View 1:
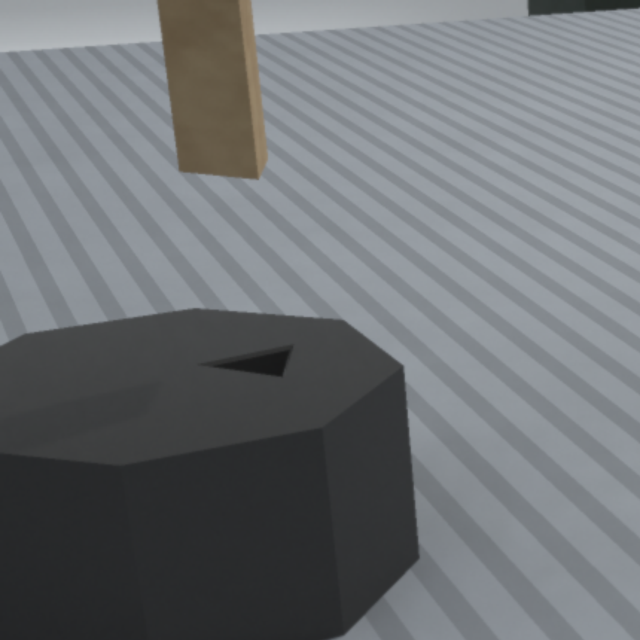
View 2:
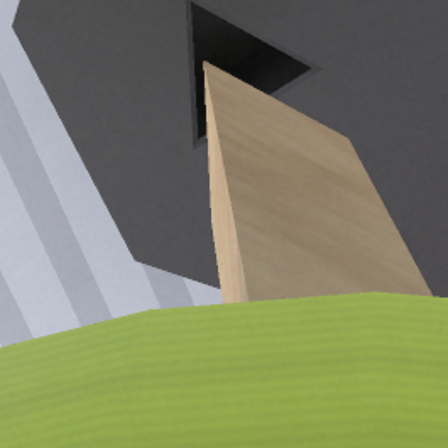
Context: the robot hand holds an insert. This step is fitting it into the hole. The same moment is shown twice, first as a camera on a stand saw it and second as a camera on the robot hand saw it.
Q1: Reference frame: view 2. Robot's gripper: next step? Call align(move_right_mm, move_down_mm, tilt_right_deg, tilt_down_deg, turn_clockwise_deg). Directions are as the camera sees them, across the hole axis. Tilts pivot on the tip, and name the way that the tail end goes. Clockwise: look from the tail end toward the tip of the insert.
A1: align(0.0, 0.0, 0, 0, 0)
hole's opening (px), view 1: x=258, y=361
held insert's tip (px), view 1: x=235, y=170
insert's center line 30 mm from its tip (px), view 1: x=218, y=24
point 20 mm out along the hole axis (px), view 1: x=247, y=274
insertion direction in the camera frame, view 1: [0.00, 0.91, 0.41]
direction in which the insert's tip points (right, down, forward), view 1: [0.00, 0.91, 0.42]
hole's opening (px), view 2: x=234, y=71
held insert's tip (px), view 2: x=255, y=141
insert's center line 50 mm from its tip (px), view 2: x=293, y=275
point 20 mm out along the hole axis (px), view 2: x=243, y=100
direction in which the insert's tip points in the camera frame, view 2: [-0.13, -0.43, 0.89]
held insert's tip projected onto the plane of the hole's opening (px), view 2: x=234, y=71
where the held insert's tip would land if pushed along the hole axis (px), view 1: x=258, y=361
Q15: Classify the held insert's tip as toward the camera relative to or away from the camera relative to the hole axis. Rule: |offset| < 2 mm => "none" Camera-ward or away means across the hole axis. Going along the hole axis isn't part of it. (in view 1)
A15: none
